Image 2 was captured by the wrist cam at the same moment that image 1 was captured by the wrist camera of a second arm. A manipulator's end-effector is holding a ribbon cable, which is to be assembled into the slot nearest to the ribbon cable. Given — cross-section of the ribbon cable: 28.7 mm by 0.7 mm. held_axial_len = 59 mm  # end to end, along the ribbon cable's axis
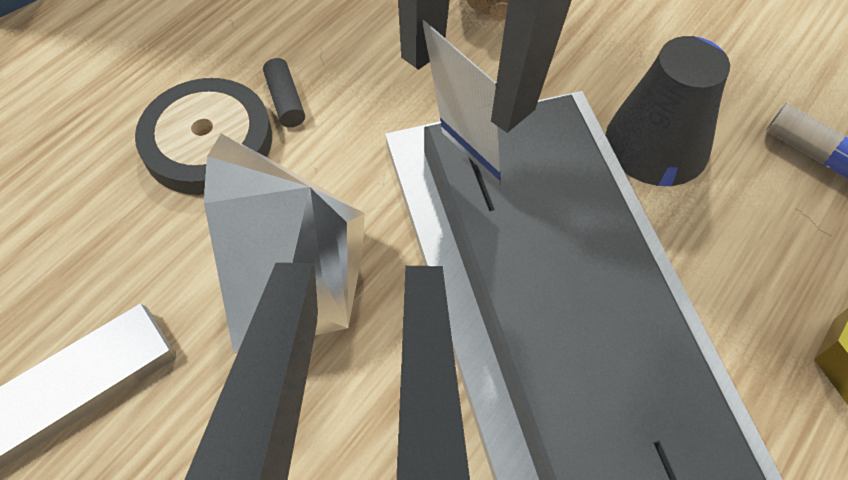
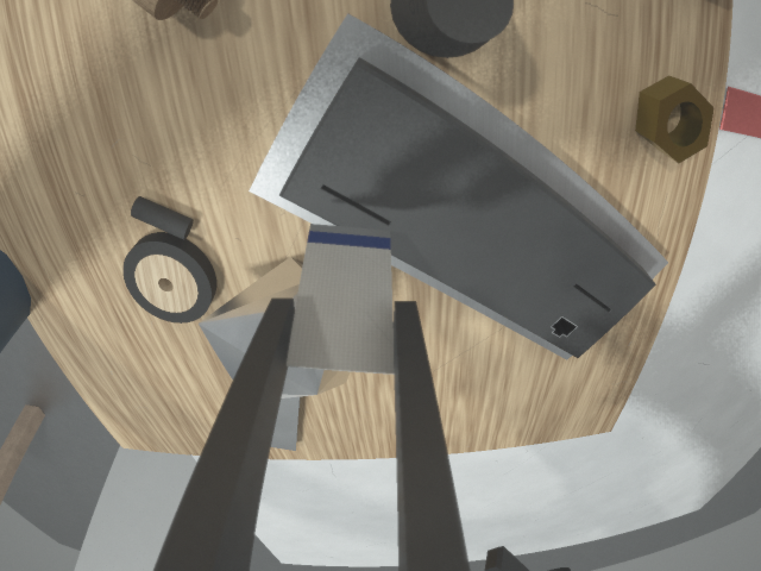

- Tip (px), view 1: [471, 158]
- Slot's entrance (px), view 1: [478, 176]
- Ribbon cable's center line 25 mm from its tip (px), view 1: [466, 119]
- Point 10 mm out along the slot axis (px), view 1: [480, 158]
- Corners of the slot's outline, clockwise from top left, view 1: [463, 144], [468, 143], [494, 209], [489, 210]
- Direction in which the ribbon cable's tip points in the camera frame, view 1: [0.12, 0.38, 0.92]
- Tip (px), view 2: [350, 227]
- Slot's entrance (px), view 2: [356, 205]
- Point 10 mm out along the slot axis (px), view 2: [355, 217]
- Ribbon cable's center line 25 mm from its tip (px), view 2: [346, 277]
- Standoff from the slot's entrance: 0.0119 m
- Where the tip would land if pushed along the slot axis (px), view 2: [352, 213]
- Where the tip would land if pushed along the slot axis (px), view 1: [469, 178]

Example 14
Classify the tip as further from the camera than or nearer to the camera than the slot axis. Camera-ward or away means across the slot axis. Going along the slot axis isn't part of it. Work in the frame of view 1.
Nearer

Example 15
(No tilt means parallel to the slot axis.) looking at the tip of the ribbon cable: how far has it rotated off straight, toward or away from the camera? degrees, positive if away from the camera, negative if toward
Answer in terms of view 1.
+8.9°

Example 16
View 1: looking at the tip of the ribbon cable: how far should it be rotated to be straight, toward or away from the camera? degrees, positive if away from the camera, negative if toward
-8.9°

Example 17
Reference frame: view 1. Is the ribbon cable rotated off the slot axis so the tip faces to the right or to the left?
Right

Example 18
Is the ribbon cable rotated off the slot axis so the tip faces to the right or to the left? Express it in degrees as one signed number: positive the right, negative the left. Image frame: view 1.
5.9

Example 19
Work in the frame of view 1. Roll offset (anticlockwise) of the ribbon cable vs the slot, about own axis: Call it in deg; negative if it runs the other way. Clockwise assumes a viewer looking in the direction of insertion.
24.8

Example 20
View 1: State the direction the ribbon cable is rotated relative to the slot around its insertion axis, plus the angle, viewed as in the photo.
counterclockwise, 24.8°

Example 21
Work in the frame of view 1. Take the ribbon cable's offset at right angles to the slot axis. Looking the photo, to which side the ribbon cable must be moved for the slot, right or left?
Right

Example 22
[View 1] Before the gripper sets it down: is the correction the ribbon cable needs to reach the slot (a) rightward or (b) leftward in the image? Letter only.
a

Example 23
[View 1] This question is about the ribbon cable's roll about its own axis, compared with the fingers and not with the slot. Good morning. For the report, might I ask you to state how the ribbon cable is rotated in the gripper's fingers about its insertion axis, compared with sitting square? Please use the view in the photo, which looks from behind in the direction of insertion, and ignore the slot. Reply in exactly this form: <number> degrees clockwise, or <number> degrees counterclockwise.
6.0 degrees clockwise
